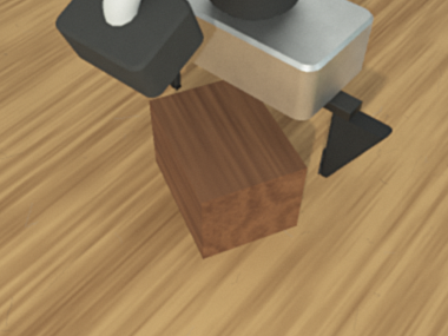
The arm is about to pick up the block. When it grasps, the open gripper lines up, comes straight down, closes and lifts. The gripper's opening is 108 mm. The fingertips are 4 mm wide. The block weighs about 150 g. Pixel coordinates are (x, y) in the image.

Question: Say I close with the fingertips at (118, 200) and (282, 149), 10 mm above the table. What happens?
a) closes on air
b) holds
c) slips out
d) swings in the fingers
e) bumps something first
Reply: b
